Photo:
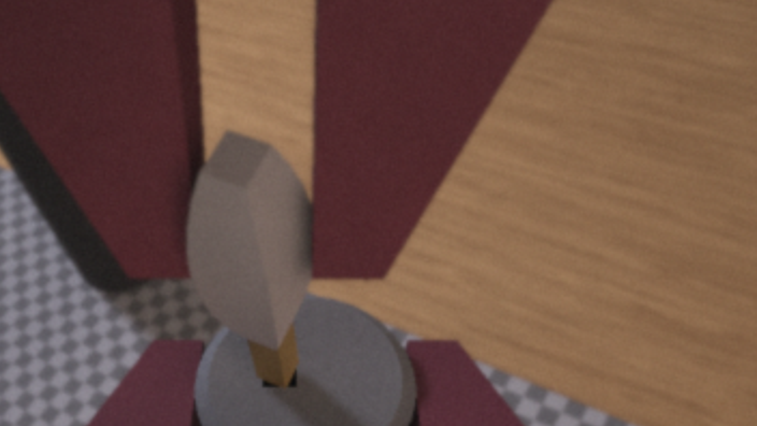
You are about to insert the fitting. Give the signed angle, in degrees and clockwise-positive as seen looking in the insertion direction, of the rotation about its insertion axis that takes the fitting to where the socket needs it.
-25°
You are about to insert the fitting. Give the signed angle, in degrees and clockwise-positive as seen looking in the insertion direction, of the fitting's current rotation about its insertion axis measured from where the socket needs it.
+25°
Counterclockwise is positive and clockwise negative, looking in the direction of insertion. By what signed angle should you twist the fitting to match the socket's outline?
+25°
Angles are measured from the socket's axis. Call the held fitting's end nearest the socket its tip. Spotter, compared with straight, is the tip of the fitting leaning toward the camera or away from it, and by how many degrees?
Away from the camera, 7°
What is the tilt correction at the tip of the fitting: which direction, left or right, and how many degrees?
Left, 3°
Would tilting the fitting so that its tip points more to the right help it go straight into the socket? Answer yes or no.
no
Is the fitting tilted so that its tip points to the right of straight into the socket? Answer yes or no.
yes
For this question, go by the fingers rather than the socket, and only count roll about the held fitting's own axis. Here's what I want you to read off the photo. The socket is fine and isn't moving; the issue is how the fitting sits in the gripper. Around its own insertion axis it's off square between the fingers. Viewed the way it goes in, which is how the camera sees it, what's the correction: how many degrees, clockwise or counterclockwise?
25 degrees counterclockwise
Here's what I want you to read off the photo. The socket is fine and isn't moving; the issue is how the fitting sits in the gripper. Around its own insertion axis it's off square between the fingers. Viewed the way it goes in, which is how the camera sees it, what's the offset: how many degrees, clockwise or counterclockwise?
25 degrees clockwise
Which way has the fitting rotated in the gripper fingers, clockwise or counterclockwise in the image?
Clockwise
